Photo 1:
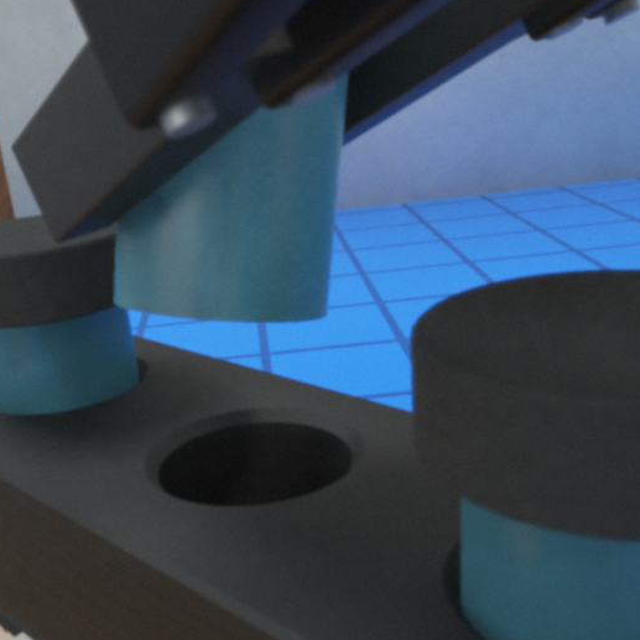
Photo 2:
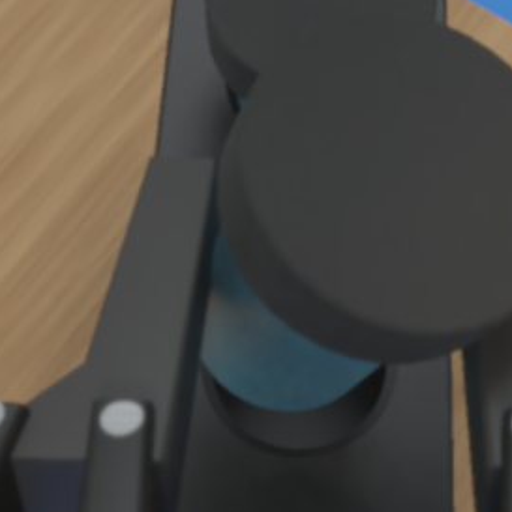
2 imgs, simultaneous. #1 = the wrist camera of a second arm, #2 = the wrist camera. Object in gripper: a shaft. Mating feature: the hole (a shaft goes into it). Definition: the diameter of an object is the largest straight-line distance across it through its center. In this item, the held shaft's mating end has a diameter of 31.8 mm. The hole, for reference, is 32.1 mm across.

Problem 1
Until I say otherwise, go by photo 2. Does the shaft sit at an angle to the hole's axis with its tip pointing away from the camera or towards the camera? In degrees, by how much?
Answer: 1 degree towards

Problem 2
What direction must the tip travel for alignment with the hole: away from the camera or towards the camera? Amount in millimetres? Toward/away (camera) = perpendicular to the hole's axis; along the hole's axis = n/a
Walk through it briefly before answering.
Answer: Photo 2: tip at (286, 314), hole at (300, 358)
Photo 1: tip at (221, 306), hole at (253, 451)
Let g be the gap along the axis, d the offset away from photo 2's camera, and s the offset to the right in photo 2
s ≈ -3.3 mm
In photo 2 it looks 6.8 mm out along the axis: 0.28 g + 0.96 d + 0.03 s = 6.8
In photo 1 it looks 22.0 mm out along the axis: 0.9 g + 0.34 d + 0.26 s = 22.0
Solving: g = 25.5 mm, d = -0.2 mm
Answer: 0.2 mm away

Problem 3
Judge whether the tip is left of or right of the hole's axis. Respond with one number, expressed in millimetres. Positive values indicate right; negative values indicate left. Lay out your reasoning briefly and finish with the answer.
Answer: Tip at (286, 314), hole at (300, 358)
Gap along the axis ≈ 25.5 mm
Pushed straight in, it lands at (282, 358)
Its miss has a component of 17.9 px left
Scale that way ≈ 5.49 px/mm
Offset = 17.9 / 5.49 = 3.3 mm
Answer: -3.3
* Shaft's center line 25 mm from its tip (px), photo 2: (331, 261)
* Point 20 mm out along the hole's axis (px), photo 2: (305, 324)
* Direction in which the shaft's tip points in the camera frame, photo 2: [-0.35, 0.42, 0.84]
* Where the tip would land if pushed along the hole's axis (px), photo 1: (239, 458)
